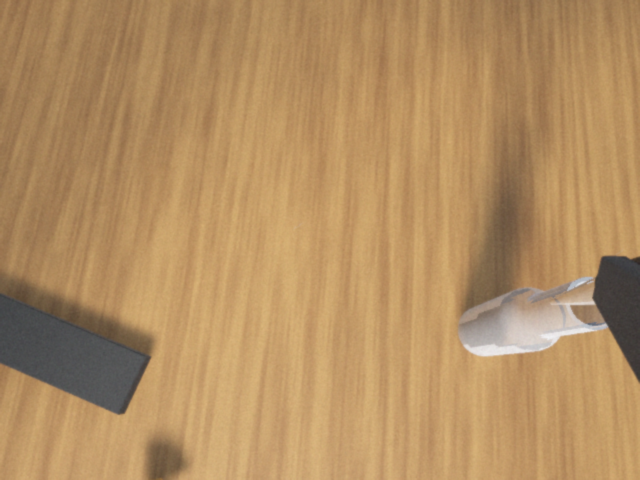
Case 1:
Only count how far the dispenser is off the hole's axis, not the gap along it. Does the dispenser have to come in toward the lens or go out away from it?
out

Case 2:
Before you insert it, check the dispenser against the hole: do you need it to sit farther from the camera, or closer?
Farther
